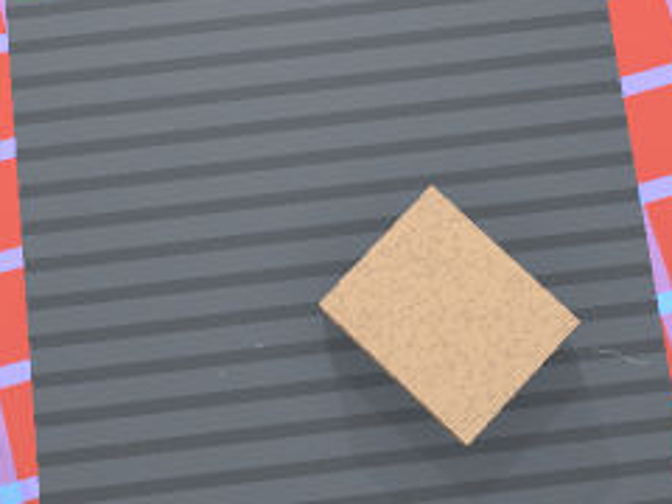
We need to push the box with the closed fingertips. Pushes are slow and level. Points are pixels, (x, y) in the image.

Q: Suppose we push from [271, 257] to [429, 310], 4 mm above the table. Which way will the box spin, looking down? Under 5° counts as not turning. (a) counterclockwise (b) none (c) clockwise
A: b
